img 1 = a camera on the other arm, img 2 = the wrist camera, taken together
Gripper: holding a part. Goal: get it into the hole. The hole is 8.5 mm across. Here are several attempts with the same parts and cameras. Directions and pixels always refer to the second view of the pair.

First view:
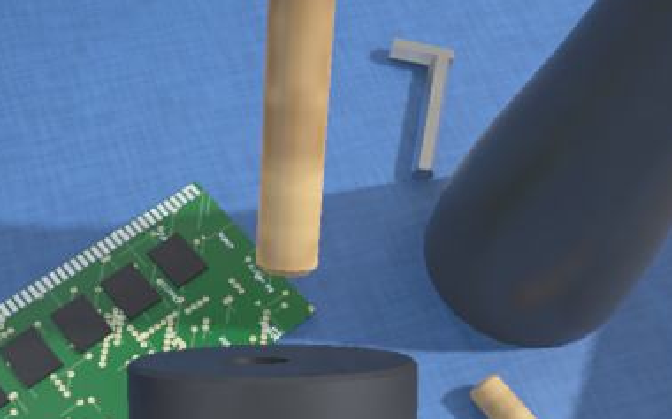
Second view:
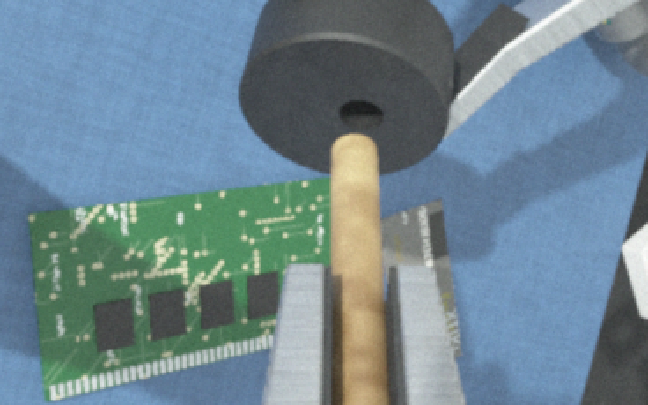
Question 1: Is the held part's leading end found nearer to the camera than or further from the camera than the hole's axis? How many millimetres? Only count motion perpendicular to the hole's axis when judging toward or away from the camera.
nearer, 5 mm
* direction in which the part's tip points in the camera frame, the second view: [-0.02, -0.68, 0.73]

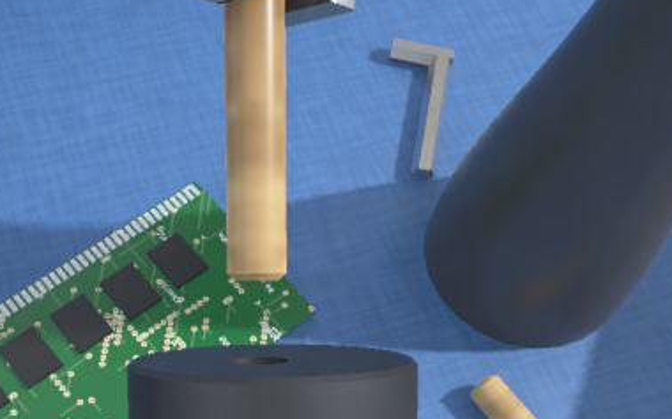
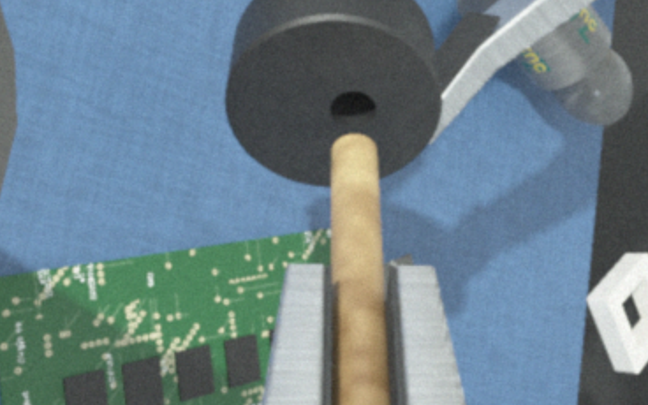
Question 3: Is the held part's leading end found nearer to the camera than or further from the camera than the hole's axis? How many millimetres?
0 mm
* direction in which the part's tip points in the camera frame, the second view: [-0.02, -0.68, 0.73]

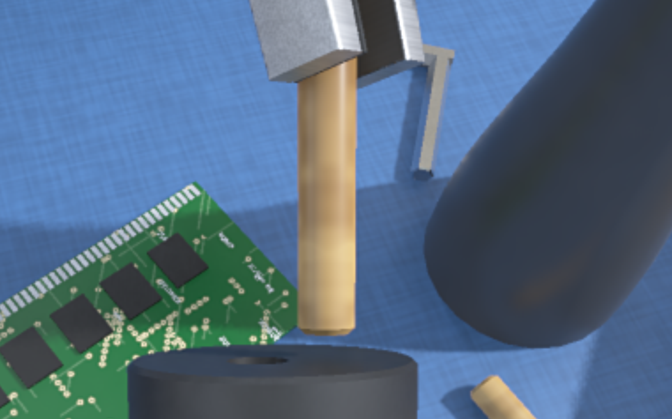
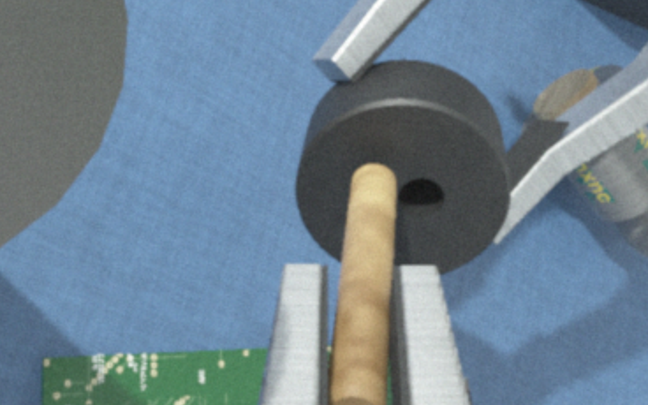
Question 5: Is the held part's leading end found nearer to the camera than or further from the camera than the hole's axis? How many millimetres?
nearer, 5 mm
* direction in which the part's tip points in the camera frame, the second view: [0.07, -0.53, 0.84]
